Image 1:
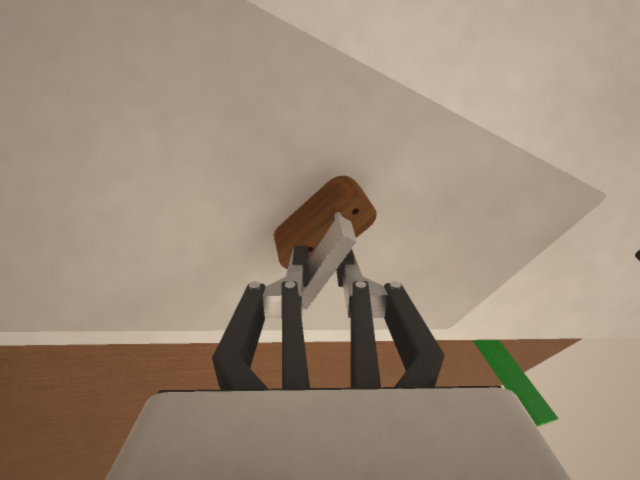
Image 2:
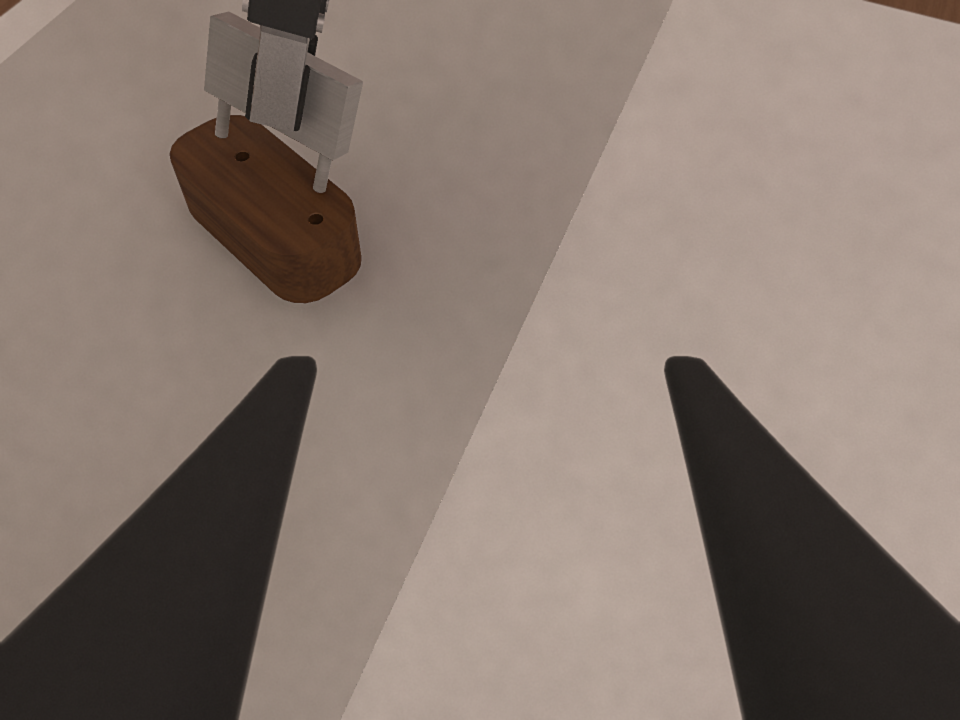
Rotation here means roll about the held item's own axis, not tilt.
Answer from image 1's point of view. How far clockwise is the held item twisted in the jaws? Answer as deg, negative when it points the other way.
30
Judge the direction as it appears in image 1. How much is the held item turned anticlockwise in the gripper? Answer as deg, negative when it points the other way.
-30
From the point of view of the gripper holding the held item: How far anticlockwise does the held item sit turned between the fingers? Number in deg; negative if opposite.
-30
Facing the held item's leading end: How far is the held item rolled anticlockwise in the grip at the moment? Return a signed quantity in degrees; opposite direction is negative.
30
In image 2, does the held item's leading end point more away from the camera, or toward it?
away
